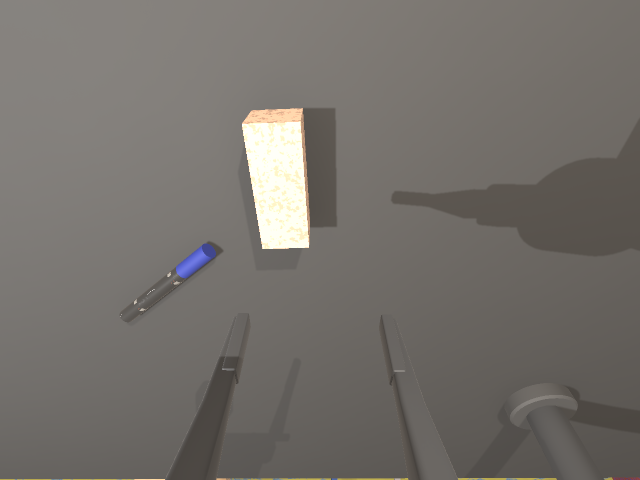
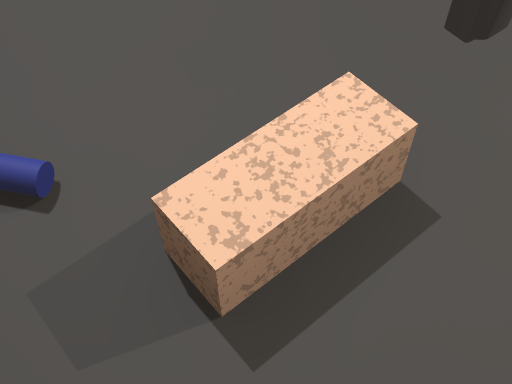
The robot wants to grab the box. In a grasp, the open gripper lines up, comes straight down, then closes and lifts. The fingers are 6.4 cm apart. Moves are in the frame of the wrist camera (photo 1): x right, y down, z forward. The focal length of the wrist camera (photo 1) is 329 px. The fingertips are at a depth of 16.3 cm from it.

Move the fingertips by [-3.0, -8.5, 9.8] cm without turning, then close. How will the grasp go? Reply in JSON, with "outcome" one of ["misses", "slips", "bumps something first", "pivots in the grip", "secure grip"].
{"outcome": "secure grip"}

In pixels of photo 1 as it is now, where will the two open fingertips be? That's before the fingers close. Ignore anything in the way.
[238, 182] and [319, 183]

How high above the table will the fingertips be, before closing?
2.2 cm

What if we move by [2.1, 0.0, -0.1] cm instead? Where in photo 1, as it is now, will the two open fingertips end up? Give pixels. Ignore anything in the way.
[291, 320] and [422, 322]

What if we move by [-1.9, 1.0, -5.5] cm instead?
[154, 391] and [351, 393]

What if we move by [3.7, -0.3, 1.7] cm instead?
[324, 306] and [441, 307]

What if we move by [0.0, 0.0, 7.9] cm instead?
[272, 293] and [360, 294]
